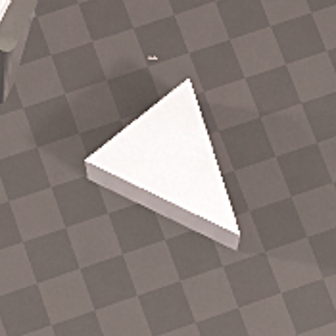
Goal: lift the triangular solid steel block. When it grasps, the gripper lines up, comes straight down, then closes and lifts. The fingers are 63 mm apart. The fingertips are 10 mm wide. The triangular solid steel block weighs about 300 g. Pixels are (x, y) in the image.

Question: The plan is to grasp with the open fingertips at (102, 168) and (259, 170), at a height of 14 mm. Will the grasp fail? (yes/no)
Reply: yes
